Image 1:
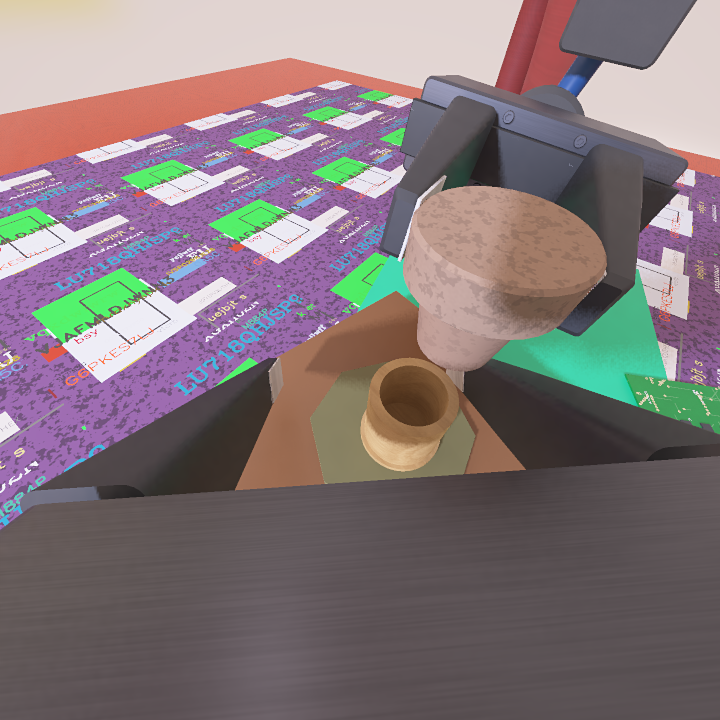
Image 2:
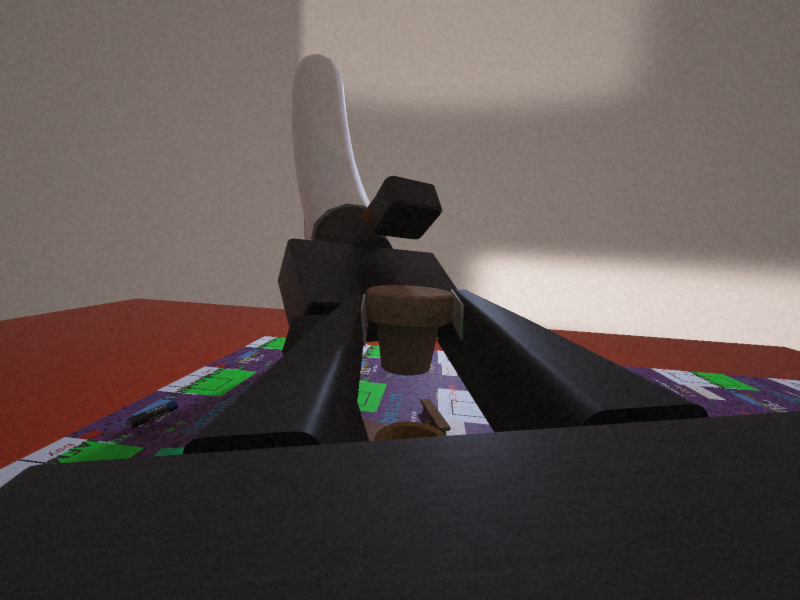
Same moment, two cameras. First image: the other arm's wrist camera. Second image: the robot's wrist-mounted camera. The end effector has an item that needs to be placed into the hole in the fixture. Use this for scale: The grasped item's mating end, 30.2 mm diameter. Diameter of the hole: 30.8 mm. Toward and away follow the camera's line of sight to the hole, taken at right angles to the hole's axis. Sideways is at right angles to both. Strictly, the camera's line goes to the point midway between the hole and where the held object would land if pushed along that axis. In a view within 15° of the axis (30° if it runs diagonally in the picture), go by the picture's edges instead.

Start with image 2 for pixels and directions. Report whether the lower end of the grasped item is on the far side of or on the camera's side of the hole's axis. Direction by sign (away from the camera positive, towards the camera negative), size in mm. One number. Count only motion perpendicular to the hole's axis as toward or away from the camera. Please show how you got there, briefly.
Image 2: bottom at [405, 366], hole at [412, 440]
Image 1: bottom at [454, 340], hole at [414, 393]
Let g be the gap along the axis, d the offset away from image 2's camera, and s the offset to the right in image 2
s ≈ -5.7 mm
In image 2 it looks 34.6 mm out along the axis: 0.85 g + 0.52 d + 0.01 s = 34.6
In image 1 it looks 21.3 mm out along the axis: 0.53 g - 0.84 d + 0.12 s = 21.3
Solving: g = 41.0 mm, d = -0.3 mm
Final answer: -0.3
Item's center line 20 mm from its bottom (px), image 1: [476, 293]
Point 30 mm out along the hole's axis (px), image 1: [429, 353]
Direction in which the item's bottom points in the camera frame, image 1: [-0.04, 0.58, 0.81]
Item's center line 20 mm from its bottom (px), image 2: [407, 327]
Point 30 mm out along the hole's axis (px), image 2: [415, 386]
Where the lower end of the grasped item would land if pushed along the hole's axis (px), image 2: [401, 440]
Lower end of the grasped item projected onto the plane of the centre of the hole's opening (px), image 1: [426, 399]

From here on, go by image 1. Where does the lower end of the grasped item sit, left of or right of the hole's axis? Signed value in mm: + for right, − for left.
5.7

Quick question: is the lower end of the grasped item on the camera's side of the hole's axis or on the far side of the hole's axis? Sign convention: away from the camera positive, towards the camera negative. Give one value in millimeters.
-0.1
